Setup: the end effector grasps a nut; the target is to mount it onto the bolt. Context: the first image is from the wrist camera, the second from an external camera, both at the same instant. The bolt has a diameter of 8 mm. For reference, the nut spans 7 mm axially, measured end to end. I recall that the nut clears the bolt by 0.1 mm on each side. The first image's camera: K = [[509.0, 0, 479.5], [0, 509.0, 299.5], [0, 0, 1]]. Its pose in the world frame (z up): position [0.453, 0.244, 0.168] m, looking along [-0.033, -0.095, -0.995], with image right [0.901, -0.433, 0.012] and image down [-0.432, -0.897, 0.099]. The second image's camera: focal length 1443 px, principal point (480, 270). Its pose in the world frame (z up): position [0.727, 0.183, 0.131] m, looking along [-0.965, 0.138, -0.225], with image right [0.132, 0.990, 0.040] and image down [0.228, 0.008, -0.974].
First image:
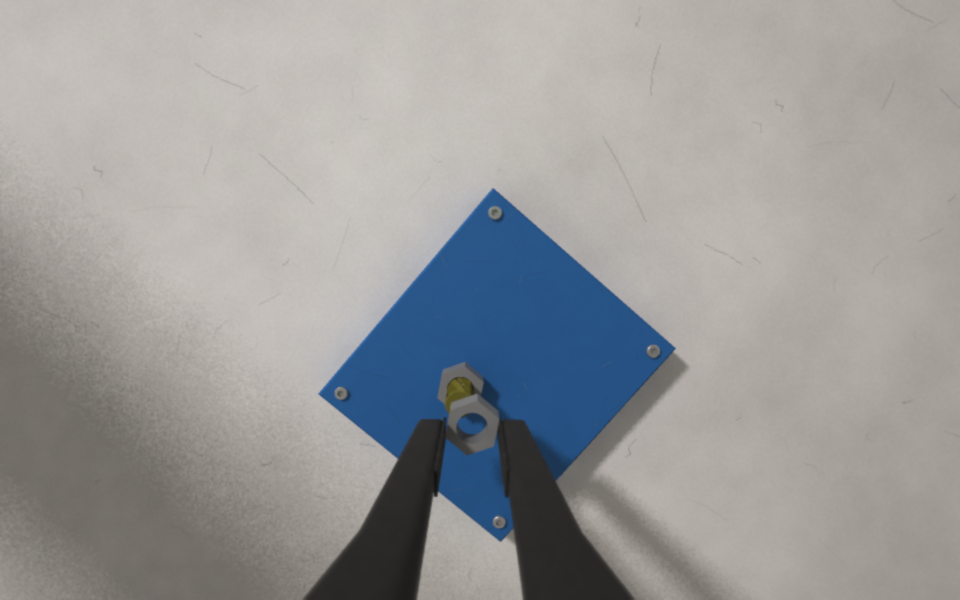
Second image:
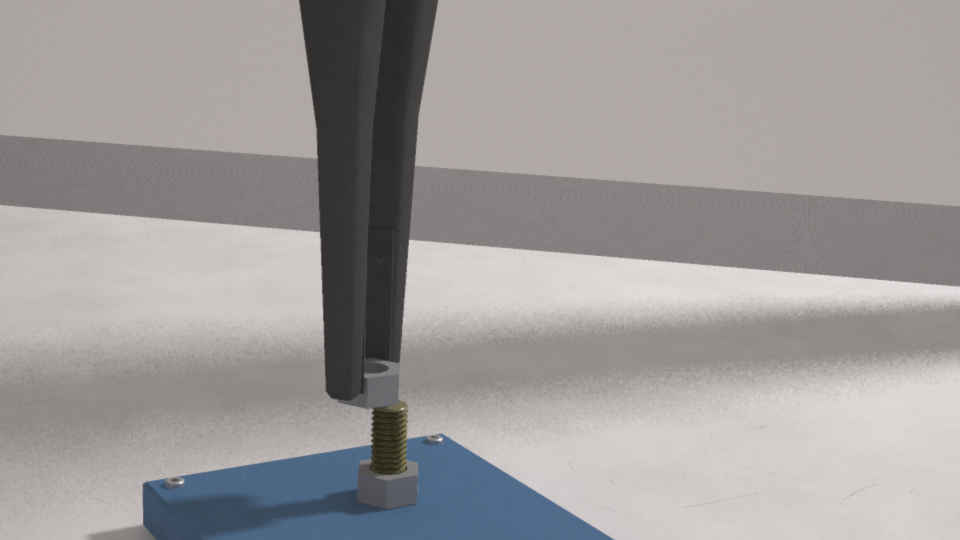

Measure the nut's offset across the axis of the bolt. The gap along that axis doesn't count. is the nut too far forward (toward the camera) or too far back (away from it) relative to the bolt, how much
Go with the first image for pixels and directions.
too far back, 3.3 mm
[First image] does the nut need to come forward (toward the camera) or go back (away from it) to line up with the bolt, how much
forward, 3.3 mm
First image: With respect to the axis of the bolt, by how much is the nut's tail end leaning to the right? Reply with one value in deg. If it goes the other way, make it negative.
0
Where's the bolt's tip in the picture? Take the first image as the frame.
(459, 404)
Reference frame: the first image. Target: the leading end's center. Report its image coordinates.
(472, 419)
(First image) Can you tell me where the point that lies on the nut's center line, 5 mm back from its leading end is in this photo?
(472, 425)
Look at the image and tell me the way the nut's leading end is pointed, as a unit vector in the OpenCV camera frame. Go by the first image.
[-0.01, -0.10, 0.99]
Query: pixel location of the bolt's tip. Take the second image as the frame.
(390, 404)
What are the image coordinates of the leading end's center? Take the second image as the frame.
(368, 398)
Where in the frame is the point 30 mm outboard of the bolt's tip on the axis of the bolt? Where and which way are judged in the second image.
(393, 268)
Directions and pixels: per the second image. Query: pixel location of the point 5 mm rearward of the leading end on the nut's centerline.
(369, 376)
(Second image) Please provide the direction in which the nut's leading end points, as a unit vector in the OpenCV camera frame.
[-0.04, 0.97, 0.22]
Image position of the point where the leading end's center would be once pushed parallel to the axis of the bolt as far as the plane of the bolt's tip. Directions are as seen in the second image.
(368, 407)
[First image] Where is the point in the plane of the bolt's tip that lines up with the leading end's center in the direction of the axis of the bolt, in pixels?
(472, 417)
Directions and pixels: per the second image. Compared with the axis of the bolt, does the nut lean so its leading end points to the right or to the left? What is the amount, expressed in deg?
0°
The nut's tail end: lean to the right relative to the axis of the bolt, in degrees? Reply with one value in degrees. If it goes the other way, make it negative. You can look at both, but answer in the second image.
0
